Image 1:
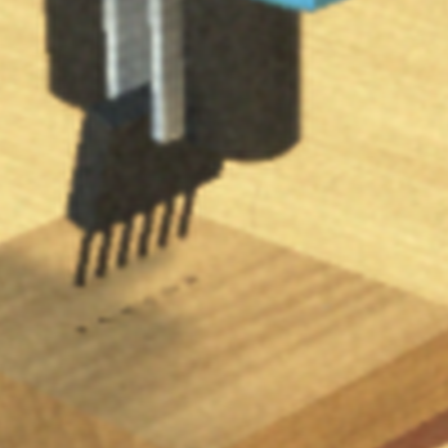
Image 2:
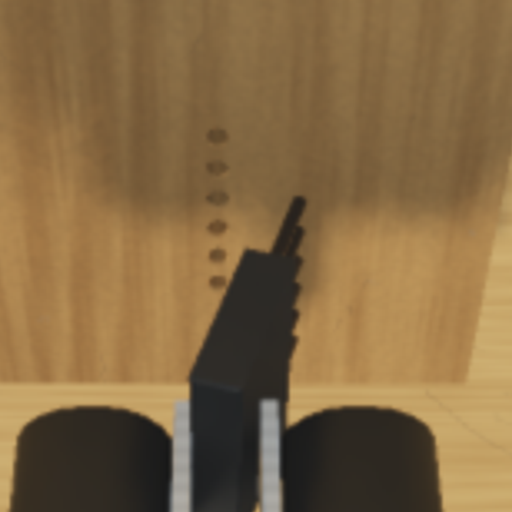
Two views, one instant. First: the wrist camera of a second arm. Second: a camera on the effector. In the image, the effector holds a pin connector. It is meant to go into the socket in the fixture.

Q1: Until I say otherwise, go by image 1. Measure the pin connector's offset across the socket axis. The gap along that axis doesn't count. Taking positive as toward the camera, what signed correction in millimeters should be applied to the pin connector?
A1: +9.4 mm

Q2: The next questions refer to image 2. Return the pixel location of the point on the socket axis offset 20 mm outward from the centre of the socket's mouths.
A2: (217, 380)

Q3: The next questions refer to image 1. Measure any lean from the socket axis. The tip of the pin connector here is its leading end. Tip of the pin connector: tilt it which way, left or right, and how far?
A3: 11° to the right

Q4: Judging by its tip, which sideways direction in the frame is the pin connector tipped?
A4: Left

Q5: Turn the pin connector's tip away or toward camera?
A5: toward

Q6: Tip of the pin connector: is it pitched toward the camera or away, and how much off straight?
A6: Away, 13°

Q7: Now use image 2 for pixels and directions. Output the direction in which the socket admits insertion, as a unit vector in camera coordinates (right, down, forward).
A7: [0.00, -0.81, 0.58]

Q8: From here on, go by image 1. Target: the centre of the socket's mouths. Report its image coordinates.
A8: (138, 304)

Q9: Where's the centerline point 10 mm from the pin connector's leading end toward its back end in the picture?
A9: (144, 193)

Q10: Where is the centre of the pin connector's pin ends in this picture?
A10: (130, 259)

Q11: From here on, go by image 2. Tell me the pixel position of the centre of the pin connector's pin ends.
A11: (295, 273)

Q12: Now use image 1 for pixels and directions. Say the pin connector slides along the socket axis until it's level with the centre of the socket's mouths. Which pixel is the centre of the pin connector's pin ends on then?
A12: (131, 270)

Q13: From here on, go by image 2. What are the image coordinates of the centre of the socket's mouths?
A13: (217, 214)

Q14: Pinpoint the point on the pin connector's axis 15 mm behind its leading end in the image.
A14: (249, 387)

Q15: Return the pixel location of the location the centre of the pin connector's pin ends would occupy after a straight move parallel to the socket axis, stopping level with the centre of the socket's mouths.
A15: (295, 262)

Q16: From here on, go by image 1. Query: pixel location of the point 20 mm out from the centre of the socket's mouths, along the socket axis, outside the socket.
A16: (132, 145)

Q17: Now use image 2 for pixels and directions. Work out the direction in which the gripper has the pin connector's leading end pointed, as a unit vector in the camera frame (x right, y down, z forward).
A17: [0.30, -0.77, 0.56]

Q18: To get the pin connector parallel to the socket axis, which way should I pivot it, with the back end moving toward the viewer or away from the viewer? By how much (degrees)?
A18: 1° away
